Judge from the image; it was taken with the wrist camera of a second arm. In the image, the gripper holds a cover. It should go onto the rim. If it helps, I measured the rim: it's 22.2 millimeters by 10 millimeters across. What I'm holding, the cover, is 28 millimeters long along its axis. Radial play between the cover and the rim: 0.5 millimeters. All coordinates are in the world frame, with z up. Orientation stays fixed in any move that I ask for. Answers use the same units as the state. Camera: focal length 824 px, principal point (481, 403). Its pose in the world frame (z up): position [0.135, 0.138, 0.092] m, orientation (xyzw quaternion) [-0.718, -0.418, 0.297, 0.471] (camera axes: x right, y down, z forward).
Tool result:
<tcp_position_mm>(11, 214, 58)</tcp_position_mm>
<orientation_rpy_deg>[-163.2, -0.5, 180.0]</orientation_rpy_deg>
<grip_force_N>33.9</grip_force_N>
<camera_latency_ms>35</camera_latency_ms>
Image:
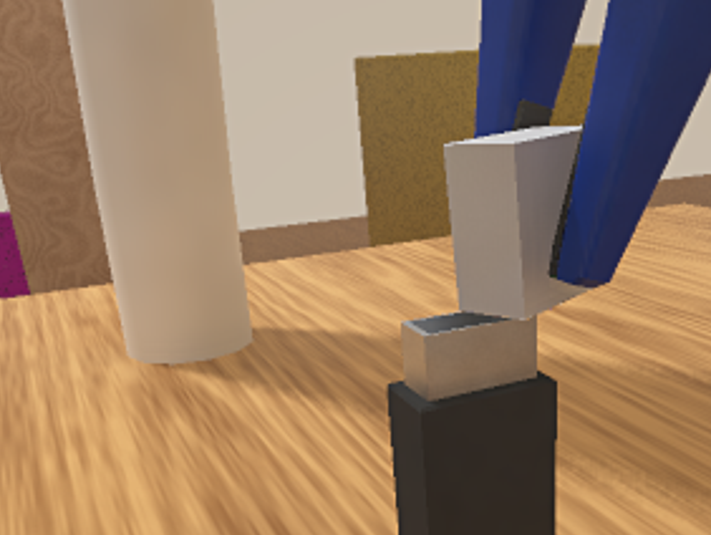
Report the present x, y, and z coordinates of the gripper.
(11, 214, 58)
